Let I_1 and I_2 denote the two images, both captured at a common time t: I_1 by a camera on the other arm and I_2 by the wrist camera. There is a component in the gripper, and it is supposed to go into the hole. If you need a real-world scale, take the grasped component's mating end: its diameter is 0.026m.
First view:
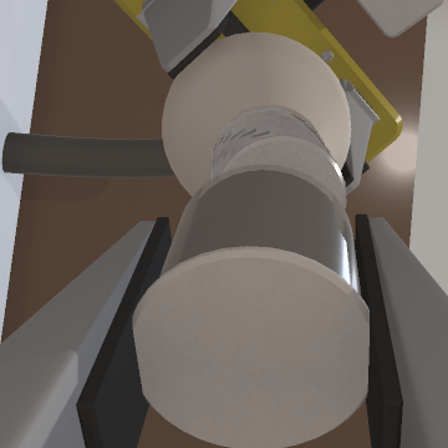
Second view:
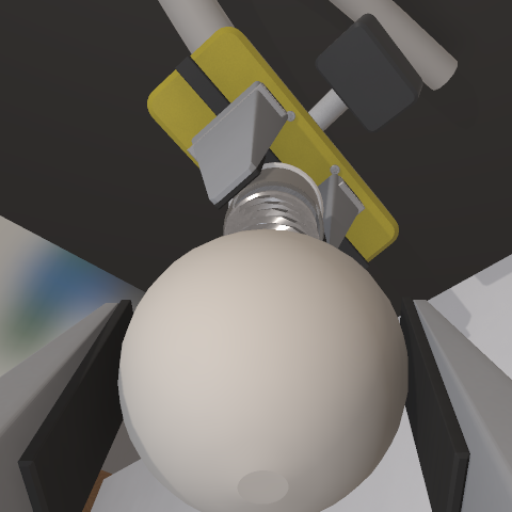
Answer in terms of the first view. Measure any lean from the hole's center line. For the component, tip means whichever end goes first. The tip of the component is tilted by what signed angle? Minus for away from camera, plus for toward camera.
+8°
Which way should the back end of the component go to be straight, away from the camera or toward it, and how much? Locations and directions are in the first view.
Toward the camera, 8 degrees.
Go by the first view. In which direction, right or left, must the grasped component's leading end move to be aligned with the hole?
left
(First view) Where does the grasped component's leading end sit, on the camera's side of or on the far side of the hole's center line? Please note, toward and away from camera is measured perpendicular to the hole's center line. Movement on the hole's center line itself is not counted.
camera's side
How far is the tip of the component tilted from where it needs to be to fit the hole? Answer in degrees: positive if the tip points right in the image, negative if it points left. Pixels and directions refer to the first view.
+8°
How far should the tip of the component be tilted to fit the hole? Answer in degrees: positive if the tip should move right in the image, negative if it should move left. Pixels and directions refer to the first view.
-8°
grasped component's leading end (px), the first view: (281, 201)
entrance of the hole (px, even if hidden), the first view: (265, 243)
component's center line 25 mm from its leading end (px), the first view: (268, 162)
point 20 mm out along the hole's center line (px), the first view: (271, 190)
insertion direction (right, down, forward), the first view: [0.00, 0.41, -0.91]
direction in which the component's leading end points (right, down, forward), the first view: [0.15, 0.30, -0.94]
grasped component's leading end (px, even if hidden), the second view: (272, 231)
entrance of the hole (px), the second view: (274, 231)
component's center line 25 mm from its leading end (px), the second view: (270, 278)
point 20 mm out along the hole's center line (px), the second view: (271, 251)
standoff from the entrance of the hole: 11.5 mm
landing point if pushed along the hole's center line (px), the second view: (273, 221)
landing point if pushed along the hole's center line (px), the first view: (279, 232)
